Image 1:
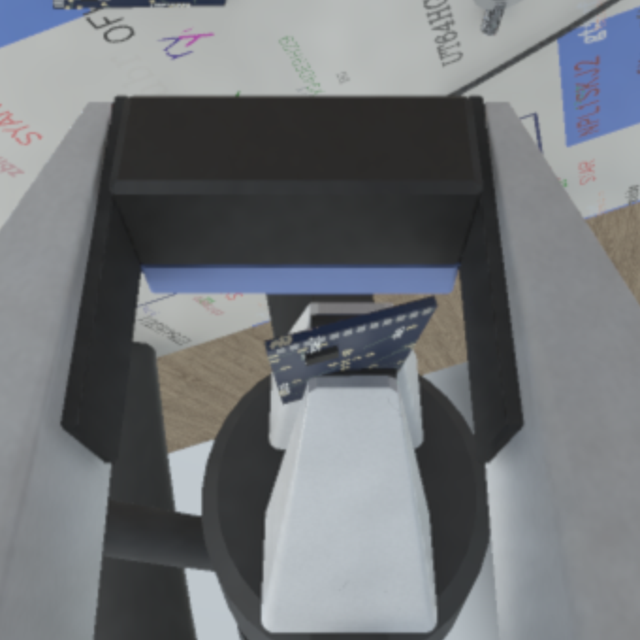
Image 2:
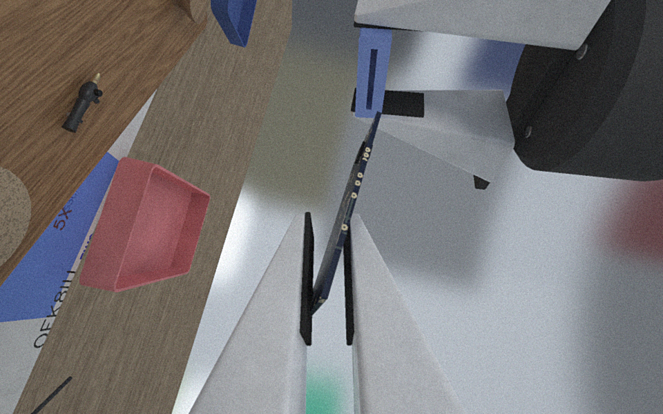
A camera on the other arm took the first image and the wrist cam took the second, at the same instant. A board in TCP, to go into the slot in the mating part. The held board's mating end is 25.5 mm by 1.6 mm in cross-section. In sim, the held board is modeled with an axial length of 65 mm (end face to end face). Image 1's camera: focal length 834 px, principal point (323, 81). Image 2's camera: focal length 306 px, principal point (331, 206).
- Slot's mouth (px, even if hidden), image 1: (301, 248)
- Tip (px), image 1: (351, 322)
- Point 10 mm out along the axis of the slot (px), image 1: (303, 282)
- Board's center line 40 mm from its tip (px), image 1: (343, 366)
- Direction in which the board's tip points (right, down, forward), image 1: [0.01, -0.46, -0.89]
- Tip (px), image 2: (367, 137)
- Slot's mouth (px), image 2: (371, 82)
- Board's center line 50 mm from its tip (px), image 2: (329, 258)
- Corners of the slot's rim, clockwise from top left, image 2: (371, 49), (377, 49), (371, 109), (365, 109)
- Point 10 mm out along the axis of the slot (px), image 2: (370, 98)
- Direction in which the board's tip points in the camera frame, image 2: [0.27, -0.80, 0.54]
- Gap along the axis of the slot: 24 mm
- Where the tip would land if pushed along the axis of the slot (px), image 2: (369, 96)
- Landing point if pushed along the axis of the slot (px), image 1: (357, 246)
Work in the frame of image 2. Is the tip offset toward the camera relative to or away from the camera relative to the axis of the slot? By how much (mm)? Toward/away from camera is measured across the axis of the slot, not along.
Away, 7 mm
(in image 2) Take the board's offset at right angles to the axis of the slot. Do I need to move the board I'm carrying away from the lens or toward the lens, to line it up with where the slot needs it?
I need to move it toward the lens.
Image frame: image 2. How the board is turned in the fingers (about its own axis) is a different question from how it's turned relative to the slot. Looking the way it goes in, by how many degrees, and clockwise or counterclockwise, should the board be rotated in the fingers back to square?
It should be rotated 15° counterclockwise back to square.
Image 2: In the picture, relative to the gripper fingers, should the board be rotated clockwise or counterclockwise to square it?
It should be rotated counterclockwise.
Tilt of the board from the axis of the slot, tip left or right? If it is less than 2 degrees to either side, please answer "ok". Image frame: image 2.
Right
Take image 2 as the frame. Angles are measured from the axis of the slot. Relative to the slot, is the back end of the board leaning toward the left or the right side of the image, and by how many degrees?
Toward the left side, 10 degrees
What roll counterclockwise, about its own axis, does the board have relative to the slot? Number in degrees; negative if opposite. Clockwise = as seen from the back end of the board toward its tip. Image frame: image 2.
-15
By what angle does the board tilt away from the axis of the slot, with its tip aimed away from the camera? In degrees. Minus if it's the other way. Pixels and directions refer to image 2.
1
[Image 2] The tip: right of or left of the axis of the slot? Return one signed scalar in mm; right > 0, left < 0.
0
